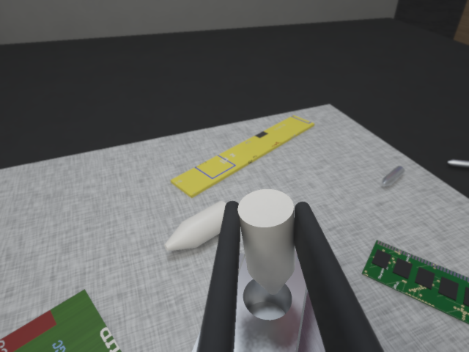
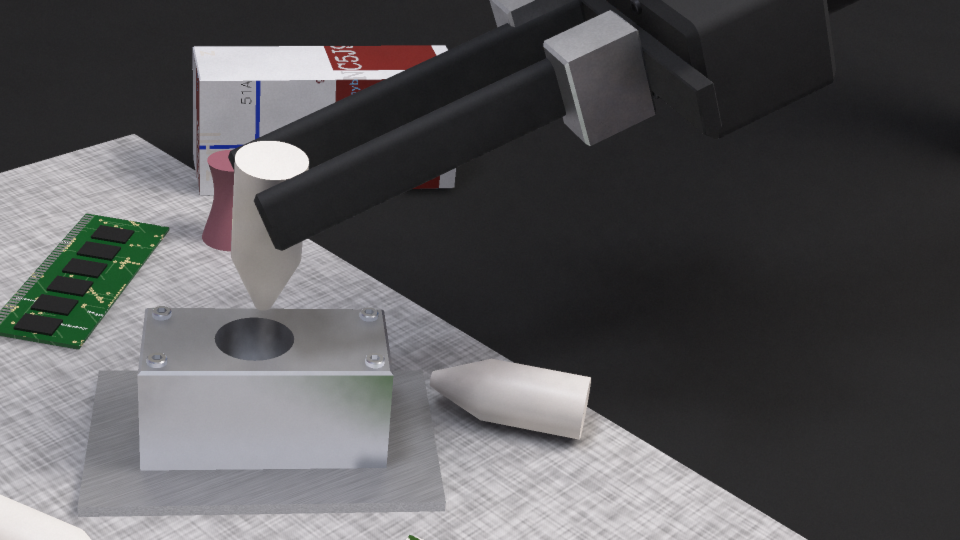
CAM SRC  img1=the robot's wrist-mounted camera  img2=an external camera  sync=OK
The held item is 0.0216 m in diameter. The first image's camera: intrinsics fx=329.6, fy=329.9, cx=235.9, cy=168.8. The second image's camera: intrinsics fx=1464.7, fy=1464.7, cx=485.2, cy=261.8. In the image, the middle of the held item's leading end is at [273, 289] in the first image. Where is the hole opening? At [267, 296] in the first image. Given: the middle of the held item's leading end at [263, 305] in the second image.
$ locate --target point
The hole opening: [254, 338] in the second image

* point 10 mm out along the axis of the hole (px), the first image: [268, 284]
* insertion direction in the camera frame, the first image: [0.01, 0.81, 0.59]
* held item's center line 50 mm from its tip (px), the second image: [271, 171]
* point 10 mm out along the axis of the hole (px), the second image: [255, 311]
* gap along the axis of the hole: 11 mm
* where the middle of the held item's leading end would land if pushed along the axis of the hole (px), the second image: [262, 333]
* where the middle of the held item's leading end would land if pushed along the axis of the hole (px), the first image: [272, 302]
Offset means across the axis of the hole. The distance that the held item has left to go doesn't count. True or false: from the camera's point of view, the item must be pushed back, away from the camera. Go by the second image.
False
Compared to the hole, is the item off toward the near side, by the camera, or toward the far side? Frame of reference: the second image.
Toward the far side, 3 mm.
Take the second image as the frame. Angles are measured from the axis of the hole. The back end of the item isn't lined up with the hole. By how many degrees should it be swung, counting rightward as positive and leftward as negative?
-2°
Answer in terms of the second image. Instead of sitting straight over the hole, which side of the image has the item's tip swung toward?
Left
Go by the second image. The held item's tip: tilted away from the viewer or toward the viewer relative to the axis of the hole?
away
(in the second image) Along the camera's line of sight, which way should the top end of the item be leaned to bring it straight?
Away from the camera
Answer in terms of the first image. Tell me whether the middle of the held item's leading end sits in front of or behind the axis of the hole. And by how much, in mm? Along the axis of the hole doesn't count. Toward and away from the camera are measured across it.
in front, 3 mm
